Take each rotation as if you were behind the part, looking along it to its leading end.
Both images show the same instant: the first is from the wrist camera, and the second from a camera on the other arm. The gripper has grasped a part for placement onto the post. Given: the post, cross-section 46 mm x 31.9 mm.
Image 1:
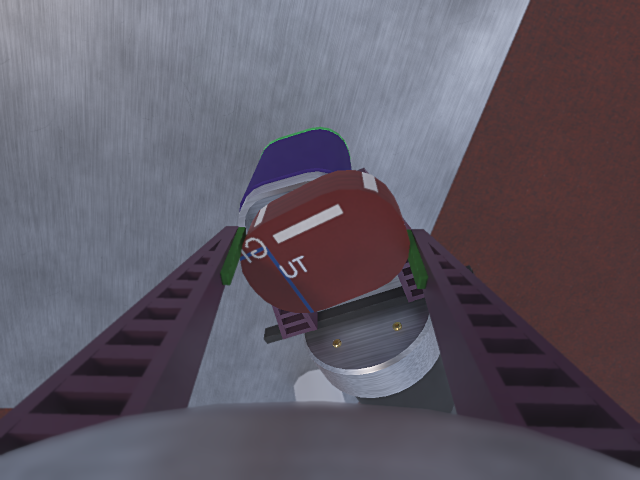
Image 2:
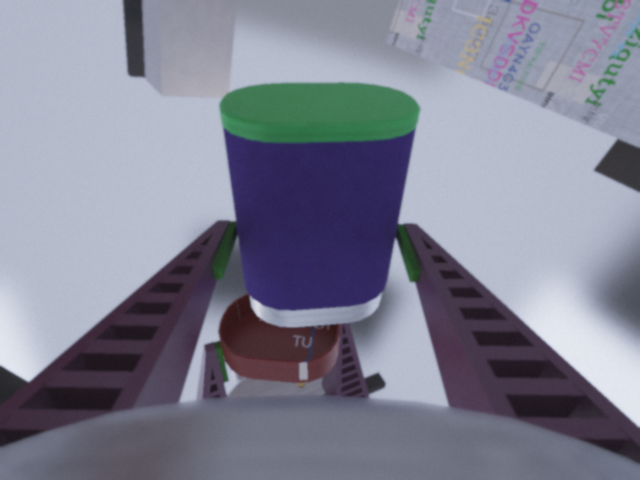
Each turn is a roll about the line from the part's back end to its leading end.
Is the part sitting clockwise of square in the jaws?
No

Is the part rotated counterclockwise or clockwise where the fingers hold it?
Counterclockwise
